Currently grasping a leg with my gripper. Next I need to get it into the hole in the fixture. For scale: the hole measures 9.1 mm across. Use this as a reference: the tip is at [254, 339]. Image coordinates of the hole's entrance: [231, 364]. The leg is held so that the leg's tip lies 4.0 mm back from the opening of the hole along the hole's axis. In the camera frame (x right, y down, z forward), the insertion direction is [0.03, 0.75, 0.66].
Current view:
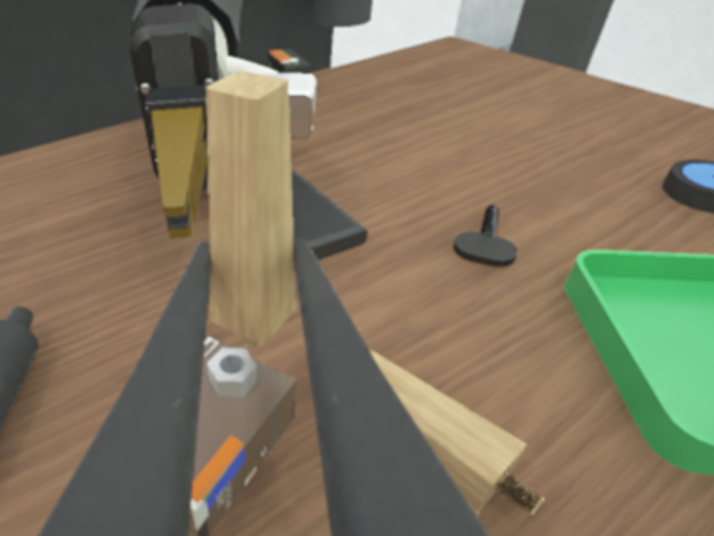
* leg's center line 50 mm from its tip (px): [251, 224]
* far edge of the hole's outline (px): [231, 354]
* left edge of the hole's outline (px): [219, 364]
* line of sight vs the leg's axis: 43 degrees
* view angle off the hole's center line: 41 degrees
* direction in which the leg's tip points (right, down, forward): [0.03, 0.75, 0.66]

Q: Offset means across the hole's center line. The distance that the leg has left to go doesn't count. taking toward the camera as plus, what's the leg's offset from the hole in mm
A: -7.9 mm

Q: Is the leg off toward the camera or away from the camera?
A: away from the camera

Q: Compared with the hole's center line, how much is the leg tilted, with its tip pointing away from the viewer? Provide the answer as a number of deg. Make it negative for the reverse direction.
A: 0

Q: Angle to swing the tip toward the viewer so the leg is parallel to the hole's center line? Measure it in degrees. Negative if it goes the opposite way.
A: 0
